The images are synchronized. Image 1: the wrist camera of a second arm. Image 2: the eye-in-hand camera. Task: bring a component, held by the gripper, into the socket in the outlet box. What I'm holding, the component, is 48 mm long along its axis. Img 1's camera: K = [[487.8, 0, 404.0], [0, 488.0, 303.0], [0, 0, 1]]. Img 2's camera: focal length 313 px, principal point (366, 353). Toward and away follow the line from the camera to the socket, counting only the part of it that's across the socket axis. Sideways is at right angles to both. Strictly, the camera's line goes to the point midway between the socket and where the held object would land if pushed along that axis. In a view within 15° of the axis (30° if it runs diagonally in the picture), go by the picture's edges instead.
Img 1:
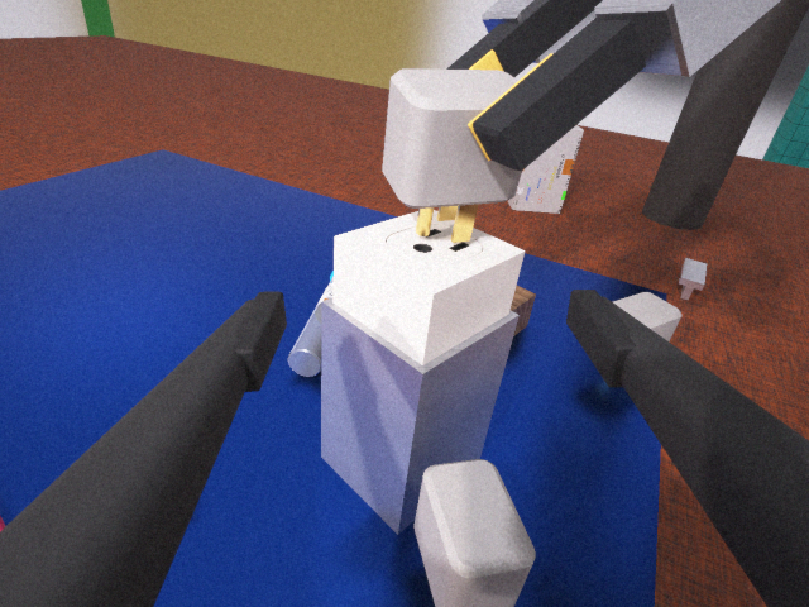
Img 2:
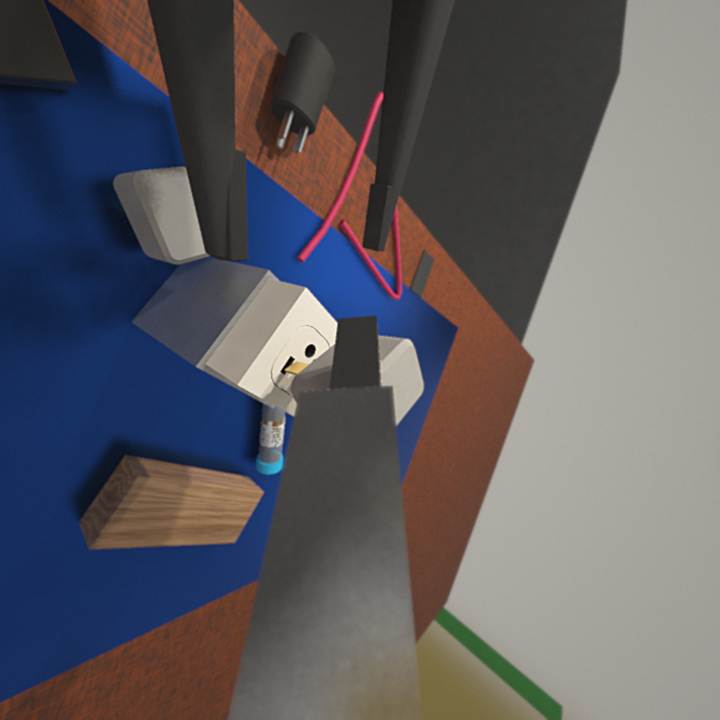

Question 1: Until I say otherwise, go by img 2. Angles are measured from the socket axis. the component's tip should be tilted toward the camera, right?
yes
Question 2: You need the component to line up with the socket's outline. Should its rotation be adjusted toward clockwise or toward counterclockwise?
It should be adjusted toward counterclockwise.
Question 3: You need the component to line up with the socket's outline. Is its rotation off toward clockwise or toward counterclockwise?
It's off toward clockwise.
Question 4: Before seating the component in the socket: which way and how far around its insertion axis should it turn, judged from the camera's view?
counterclockwise 25.5°
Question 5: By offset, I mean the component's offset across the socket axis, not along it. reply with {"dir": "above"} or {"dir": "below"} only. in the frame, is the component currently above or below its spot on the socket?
{"dir": "below"}
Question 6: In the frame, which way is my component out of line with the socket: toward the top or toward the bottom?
bottom
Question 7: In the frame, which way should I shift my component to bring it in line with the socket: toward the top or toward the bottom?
top
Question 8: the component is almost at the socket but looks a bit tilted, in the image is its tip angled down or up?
its tip is angled down.
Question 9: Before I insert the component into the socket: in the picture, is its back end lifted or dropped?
Lifted
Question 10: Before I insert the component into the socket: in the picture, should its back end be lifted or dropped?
Dropped
